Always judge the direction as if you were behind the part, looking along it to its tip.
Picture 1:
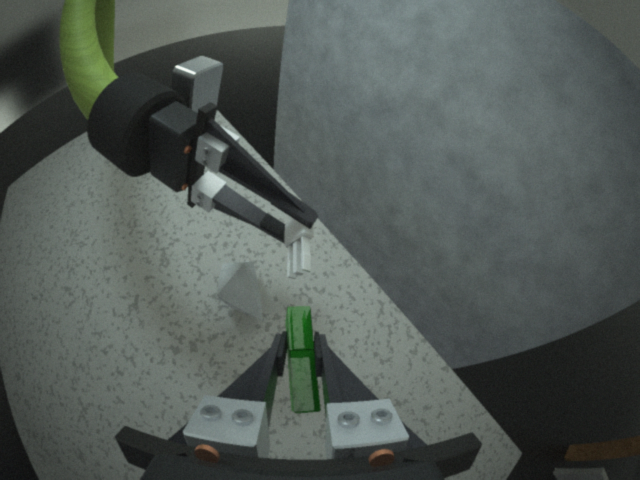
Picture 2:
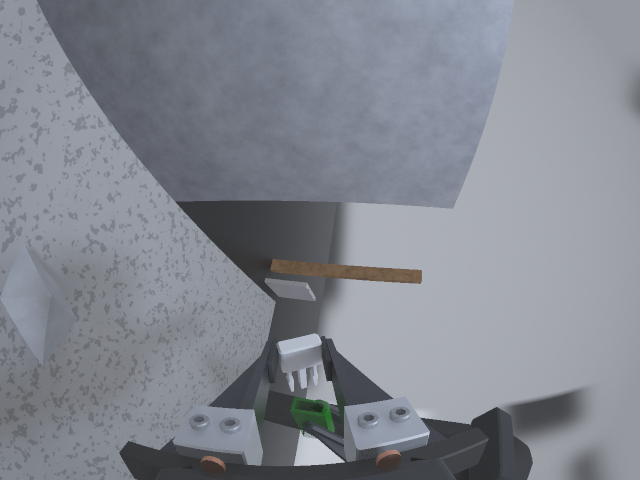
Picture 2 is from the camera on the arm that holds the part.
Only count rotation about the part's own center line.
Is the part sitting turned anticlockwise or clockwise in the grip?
Anticlockwise

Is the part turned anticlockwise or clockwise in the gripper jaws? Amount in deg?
Anticlockwise, 15°

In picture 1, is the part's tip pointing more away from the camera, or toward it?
Toward
